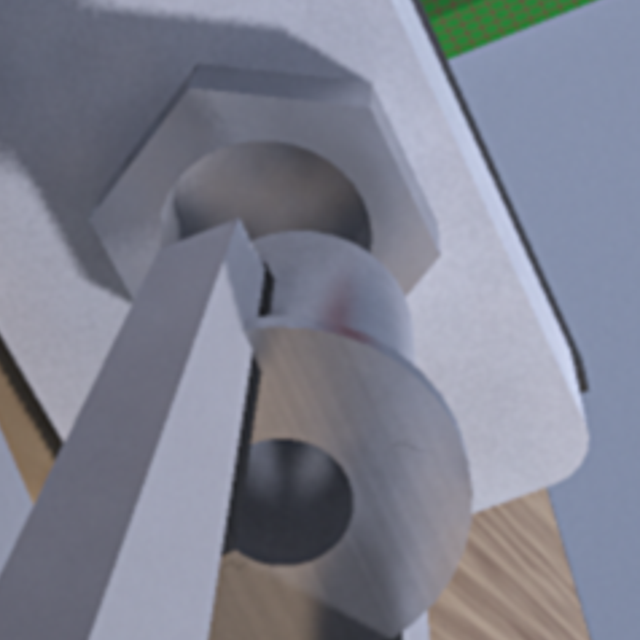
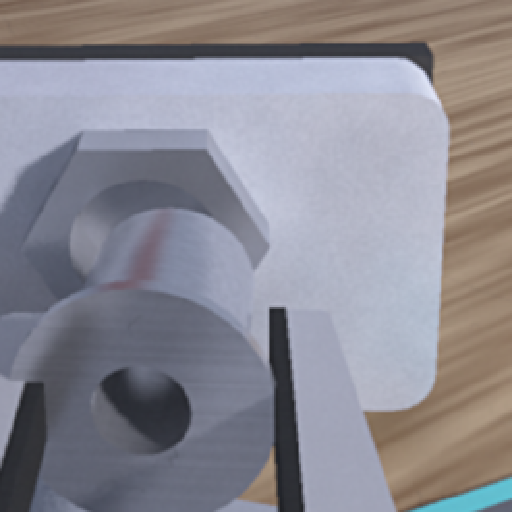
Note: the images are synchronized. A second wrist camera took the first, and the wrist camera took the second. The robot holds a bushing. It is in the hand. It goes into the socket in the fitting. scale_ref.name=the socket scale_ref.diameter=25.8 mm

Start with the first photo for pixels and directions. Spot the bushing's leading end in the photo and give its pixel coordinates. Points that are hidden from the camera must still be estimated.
[300, 337]
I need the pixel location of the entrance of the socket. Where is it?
[265, 238]
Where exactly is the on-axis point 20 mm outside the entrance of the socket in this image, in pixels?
[249, 331]
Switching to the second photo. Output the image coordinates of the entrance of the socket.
[145, 248]
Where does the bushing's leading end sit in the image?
[173, 282]
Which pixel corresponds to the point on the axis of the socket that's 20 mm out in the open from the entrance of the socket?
[134, 319]
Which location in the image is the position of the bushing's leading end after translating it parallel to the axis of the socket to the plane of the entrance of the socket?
[178, 231]
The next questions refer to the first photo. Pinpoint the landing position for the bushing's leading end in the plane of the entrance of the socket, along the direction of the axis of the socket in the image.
[308, 267]
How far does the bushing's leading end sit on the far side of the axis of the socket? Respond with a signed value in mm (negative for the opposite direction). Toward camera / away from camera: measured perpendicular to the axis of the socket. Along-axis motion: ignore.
3.2
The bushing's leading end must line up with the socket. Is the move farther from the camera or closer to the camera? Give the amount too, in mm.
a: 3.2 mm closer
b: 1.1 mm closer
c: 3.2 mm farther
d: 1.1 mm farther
a
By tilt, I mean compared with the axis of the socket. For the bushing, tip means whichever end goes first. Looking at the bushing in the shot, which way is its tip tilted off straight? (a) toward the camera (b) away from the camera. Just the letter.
b
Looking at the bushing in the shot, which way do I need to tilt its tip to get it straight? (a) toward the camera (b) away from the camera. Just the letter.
a
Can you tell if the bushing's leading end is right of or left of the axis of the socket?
Right
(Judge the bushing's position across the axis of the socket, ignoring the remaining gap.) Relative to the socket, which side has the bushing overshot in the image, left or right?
Right
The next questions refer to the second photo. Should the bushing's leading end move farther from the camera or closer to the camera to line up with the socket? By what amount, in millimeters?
Farther, 3.8 mm
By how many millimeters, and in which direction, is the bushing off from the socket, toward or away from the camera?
3.8 mm toward the camera
